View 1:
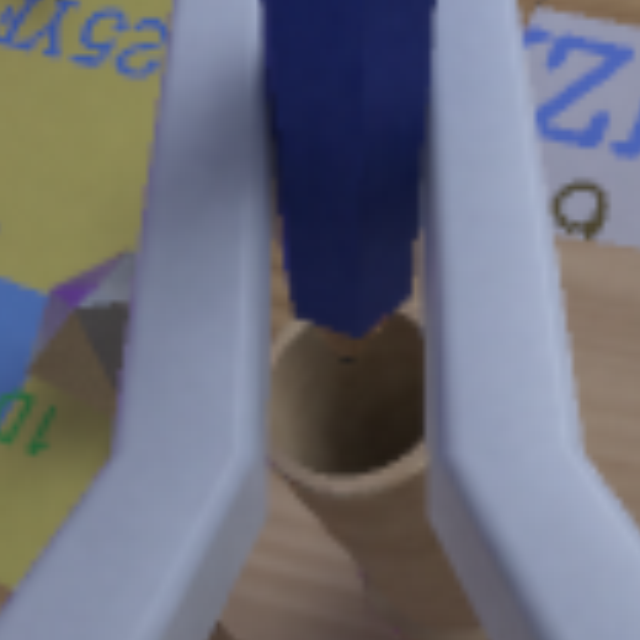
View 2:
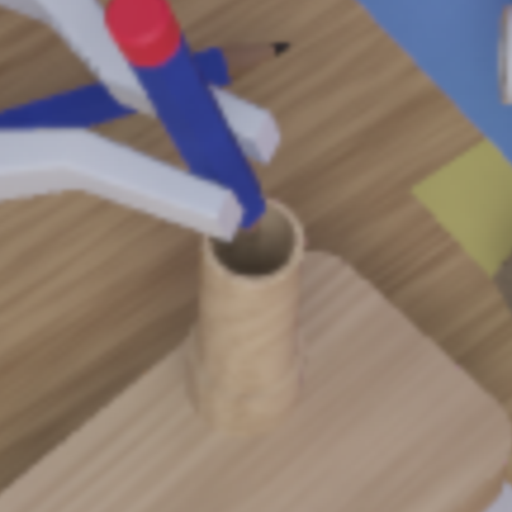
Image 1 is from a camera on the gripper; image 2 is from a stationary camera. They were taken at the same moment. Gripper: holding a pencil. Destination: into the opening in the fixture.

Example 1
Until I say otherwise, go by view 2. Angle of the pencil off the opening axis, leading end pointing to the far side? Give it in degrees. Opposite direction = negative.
13
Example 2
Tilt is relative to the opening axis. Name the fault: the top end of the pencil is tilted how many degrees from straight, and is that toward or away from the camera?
13 degrees toward the camera
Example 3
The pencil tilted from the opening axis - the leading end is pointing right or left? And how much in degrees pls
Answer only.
11° right
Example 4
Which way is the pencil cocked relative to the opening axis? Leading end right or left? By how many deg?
11° right
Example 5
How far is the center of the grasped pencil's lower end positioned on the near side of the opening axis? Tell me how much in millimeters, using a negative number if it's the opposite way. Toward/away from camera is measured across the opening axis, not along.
1.0
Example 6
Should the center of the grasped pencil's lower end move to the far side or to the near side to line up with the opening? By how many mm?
1.0 mm to the far side
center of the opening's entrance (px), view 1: (353,389)
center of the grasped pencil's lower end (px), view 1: (347,358)
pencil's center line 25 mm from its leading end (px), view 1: (346,227)
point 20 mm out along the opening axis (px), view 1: (281,283)
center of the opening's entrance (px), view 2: (252,239)
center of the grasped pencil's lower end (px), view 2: (255,230)
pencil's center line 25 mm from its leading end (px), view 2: (232,189)
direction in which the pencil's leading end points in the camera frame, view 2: [0.19, 0.45, 0.87]
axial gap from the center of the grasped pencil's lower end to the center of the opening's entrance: 4.7 mm
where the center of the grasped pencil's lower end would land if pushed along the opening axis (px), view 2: (254,243)
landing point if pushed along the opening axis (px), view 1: (362,381)
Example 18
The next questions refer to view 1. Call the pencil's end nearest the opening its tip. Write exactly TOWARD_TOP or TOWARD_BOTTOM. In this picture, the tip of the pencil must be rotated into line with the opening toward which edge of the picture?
TOWARD_BOTTOM
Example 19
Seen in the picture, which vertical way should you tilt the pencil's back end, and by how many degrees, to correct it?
Up, 5°
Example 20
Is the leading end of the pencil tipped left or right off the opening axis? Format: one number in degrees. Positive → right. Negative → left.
-16
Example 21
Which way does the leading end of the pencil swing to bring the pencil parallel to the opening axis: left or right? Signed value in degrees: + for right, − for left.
16
